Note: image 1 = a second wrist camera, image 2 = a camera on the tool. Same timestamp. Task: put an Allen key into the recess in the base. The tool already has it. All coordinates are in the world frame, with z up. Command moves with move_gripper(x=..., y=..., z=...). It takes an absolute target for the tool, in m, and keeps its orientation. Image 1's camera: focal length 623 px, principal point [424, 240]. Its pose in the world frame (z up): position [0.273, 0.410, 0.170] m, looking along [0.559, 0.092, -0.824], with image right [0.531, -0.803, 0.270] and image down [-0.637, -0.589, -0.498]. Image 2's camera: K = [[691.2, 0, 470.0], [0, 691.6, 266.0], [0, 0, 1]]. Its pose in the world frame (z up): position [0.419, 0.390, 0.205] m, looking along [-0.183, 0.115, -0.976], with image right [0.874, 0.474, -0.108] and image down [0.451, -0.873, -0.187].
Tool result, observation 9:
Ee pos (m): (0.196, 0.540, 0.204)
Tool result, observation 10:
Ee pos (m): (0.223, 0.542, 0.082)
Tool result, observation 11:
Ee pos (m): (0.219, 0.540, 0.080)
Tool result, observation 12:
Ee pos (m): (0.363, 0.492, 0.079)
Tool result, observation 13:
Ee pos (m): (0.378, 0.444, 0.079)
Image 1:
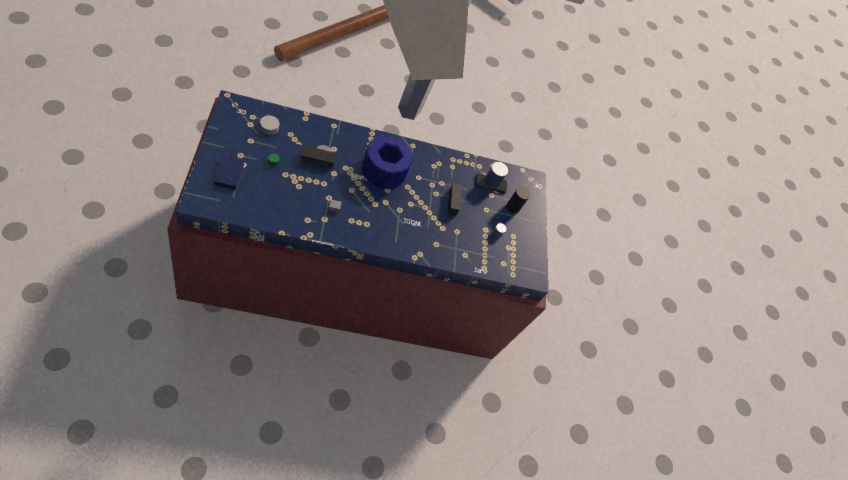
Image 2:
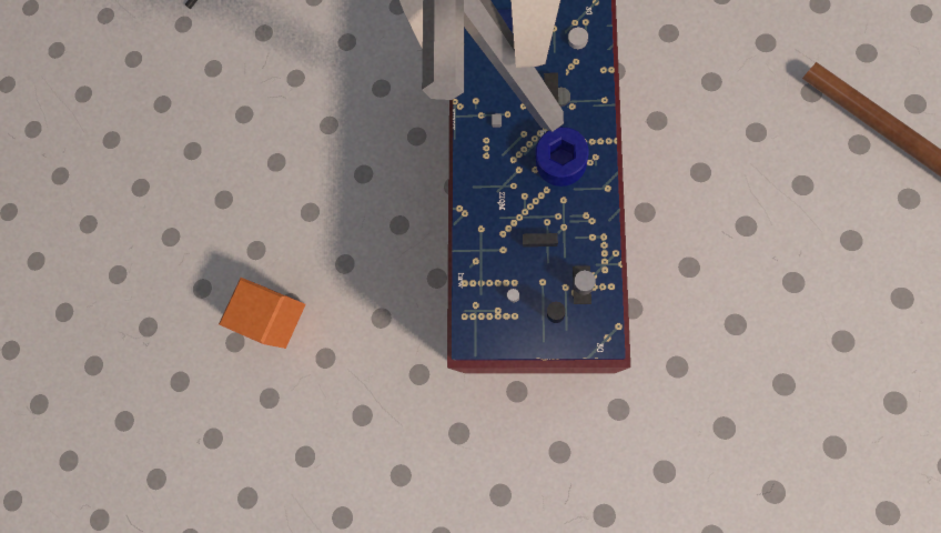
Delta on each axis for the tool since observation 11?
(0.159, -0.096, -0.001)
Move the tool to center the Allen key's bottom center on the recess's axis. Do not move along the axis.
move_gripper(x=0.380, y=0.446, z=0.079)
